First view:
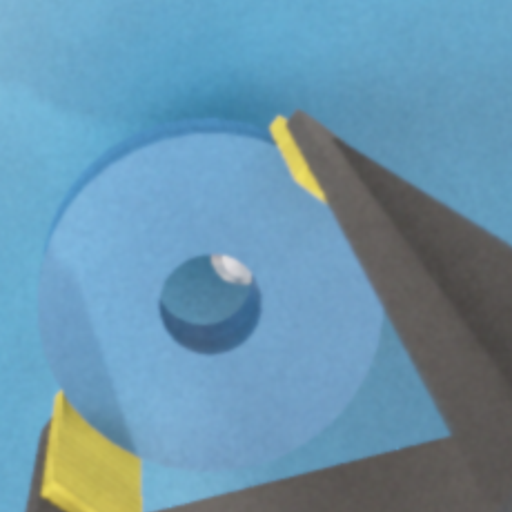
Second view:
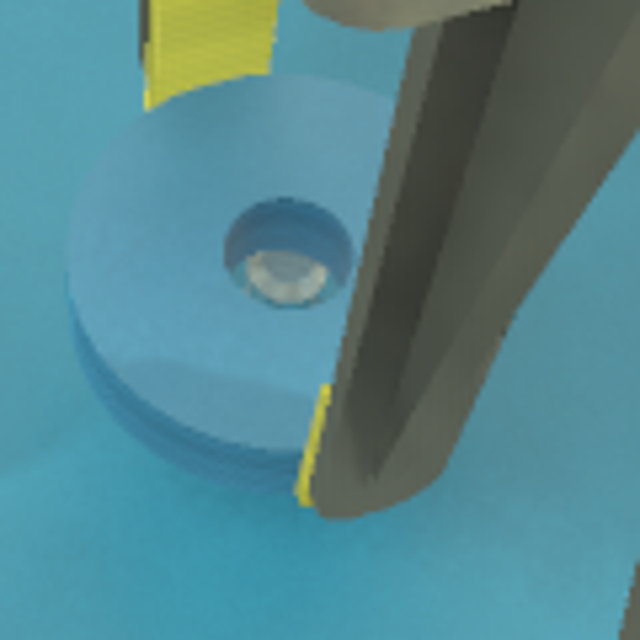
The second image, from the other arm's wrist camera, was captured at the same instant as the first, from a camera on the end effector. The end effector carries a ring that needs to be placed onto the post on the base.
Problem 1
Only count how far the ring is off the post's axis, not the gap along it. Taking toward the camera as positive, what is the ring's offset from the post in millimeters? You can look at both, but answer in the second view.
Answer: 6 mm
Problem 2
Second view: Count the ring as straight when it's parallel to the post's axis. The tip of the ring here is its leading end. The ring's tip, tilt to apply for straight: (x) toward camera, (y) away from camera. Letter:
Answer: y
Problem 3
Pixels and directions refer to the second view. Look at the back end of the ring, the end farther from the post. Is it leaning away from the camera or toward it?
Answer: Away
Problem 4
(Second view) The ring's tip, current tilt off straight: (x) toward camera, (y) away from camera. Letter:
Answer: x
